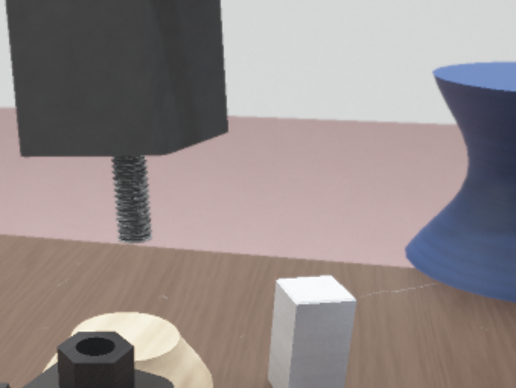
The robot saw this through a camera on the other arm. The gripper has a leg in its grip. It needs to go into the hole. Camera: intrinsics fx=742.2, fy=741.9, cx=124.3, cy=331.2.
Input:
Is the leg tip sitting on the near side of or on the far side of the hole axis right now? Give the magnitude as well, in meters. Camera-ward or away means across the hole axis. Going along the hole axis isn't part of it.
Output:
far side, 0.0095 m
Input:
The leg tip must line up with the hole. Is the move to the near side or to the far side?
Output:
near side
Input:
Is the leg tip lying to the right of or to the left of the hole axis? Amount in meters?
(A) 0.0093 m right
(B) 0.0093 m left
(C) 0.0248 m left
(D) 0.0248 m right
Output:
A
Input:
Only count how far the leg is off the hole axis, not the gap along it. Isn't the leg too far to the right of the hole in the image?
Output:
Yes
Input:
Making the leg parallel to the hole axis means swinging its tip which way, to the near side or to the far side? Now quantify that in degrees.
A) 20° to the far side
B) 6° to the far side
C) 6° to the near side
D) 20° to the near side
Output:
B
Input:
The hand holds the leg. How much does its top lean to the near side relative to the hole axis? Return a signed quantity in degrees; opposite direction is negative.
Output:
-6
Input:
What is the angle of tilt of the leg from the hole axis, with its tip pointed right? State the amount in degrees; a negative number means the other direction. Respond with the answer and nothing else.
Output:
+4
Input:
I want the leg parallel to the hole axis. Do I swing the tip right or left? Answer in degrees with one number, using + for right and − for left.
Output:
-4
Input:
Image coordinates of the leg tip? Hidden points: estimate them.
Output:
(135, 239)
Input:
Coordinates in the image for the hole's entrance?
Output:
(95, 346)
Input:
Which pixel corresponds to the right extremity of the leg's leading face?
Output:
(152, 238)
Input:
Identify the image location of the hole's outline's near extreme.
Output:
(95, 355)
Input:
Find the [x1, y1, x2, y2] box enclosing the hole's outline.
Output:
[75, 337, 115, 355]
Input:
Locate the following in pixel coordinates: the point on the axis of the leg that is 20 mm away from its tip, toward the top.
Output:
(128, 147)
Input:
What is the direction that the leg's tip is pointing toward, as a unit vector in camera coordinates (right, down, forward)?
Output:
[0.08, 0.93, 0.36]
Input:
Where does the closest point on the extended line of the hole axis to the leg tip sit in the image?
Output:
(92, 255)
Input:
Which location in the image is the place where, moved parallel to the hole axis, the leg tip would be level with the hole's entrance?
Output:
(135, 326)
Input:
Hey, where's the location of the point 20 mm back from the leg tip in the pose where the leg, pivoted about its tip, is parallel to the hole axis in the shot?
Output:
(134, 149)
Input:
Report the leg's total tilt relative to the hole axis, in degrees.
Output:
7°
